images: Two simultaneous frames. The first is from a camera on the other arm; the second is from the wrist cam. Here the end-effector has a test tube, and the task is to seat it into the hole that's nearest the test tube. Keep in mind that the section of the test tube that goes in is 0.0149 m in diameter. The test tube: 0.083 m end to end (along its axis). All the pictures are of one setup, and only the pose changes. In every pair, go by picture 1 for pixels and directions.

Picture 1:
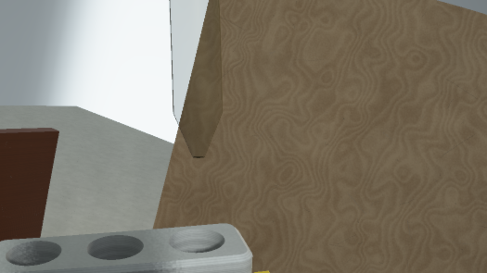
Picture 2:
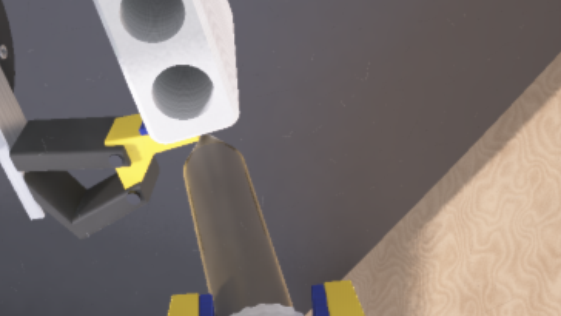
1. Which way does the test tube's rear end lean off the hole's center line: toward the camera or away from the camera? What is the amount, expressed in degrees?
away, 8 deg

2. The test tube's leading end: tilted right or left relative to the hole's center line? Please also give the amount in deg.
left, 1 deg
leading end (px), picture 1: [198, 157]
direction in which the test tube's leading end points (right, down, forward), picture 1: [0.04, 0.98, 0.21]

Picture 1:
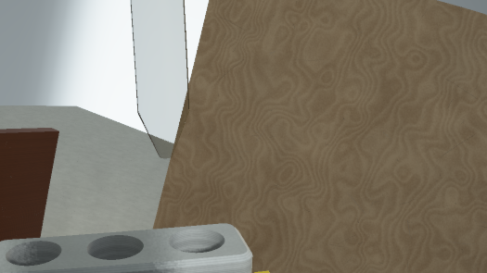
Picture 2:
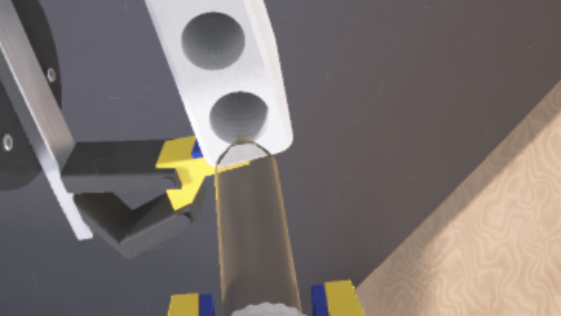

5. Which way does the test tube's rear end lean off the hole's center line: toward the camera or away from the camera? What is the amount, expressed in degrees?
away, 1 deg

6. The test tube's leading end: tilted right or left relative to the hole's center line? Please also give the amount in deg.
0 deg
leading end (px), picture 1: [165, 156]
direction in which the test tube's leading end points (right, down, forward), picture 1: [0.07, 0.94, 0.32]
